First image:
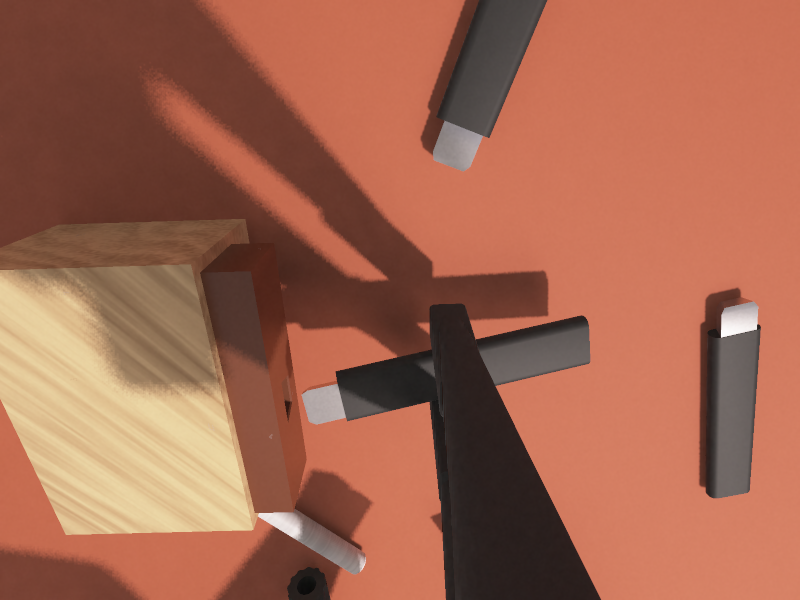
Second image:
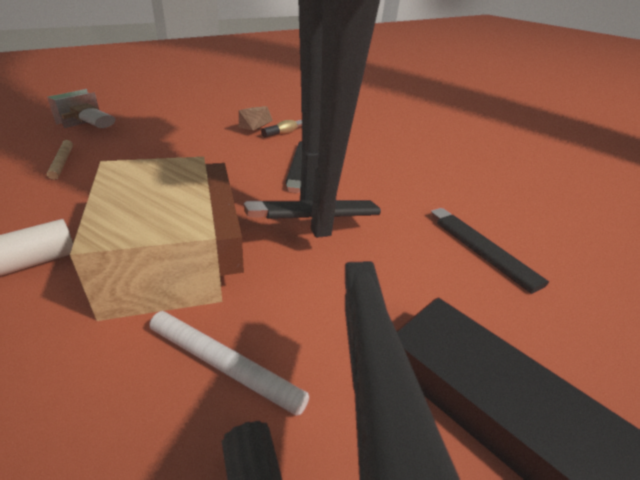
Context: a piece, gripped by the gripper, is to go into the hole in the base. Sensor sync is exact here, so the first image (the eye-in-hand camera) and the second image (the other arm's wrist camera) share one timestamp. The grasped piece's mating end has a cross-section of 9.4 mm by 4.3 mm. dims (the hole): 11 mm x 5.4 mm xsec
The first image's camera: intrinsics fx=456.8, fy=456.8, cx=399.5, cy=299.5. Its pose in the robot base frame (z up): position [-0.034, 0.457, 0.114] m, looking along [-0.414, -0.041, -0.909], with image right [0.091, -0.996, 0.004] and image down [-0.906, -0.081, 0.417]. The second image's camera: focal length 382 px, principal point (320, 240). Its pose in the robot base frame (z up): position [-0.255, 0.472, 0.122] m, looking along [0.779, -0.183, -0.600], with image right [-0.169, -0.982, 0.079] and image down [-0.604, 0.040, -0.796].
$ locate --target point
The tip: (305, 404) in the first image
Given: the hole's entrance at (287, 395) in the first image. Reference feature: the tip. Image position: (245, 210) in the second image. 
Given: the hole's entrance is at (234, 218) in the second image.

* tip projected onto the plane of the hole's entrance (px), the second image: (234, 211)
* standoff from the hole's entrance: 0.53 cm
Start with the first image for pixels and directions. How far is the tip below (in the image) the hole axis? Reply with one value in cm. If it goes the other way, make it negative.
0.23
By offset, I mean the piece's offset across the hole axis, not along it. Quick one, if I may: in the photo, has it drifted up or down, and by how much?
Down, 2.3 mm
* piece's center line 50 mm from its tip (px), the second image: (339, 208)
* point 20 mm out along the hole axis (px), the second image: (277, 214)
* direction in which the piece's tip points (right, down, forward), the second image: [-0.89, 0.06, -0.46]
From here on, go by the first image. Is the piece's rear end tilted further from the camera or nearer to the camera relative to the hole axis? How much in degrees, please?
further, 3°
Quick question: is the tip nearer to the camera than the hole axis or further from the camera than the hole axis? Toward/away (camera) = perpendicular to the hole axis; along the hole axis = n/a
nearer
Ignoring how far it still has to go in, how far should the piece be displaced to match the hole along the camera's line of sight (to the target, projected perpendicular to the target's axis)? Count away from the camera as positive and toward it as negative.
+3.3 mm
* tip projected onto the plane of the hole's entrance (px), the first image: (283, 405)
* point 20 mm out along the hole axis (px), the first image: (367, 393)
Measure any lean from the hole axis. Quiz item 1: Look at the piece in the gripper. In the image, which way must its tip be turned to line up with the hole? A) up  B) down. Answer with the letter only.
A
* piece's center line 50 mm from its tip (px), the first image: (503, 358)
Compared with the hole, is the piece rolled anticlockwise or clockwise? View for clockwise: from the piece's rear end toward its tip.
clockwise
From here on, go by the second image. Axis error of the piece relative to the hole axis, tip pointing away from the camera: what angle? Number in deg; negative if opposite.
-11
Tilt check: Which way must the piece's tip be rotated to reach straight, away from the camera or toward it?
The tip must be rotated 11° away from the camera.
